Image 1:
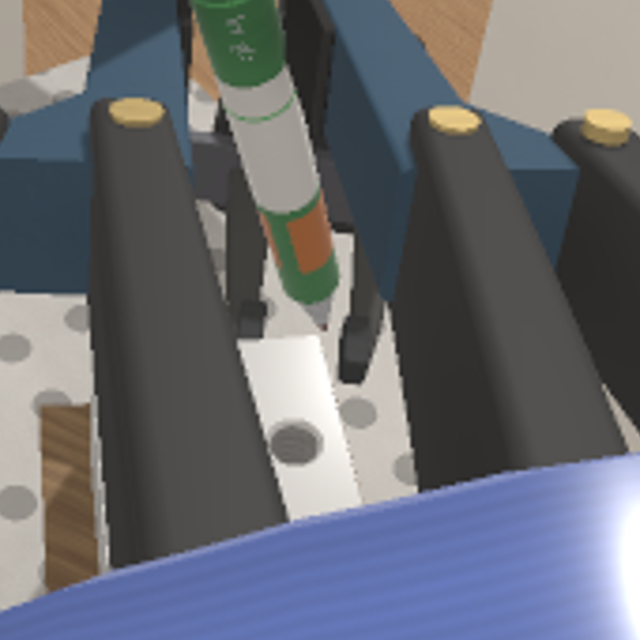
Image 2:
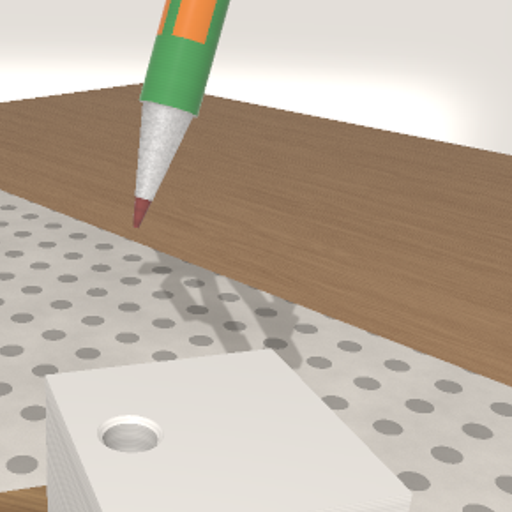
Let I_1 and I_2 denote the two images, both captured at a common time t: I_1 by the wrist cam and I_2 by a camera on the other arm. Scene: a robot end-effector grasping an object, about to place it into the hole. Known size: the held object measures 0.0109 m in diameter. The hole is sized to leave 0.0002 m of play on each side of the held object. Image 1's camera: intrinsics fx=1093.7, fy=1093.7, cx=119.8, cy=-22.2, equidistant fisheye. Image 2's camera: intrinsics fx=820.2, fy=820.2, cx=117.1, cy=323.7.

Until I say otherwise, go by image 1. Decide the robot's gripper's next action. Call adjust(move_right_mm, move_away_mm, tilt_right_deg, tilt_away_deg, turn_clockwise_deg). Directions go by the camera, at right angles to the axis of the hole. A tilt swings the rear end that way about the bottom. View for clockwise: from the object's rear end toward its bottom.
adjust(-0.5, 1.8, 12, 17, 0)
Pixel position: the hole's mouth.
(294,442)
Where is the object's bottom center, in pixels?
(324,329)
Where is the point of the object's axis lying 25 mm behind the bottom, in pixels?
(308,269)
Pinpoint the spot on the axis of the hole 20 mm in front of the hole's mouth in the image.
(307,392)
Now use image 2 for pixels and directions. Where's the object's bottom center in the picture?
(135,227)
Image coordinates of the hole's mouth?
(130,433)
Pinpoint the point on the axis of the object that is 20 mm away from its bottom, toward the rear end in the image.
(165,119)
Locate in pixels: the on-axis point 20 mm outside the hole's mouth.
(133,346)
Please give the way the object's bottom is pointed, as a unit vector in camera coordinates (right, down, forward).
[-0.26, 0.95, 0.17]
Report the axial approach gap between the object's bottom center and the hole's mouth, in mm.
43.6
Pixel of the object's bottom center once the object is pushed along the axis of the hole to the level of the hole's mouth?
(128,428)
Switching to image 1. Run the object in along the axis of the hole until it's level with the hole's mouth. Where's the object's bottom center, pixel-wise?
(295,449)
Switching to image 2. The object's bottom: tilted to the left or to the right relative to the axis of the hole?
Left
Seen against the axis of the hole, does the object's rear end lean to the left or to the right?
Right
